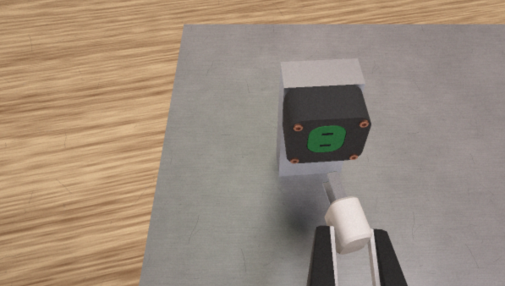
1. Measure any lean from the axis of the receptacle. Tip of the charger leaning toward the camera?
Yes
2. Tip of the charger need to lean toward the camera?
No
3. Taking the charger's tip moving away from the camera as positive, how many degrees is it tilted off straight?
-6°
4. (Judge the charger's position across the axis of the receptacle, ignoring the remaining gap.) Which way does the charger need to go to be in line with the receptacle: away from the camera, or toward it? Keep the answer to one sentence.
It needs to go away from the camera.
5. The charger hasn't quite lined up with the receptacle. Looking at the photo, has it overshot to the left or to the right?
It has overshot to the left.
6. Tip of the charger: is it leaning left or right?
Left.
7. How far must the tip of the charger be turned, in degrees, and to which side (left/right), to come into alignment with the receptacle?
9 degrees, right
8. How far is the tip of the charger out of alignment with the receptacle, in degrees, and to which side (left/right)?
9 degrees, left
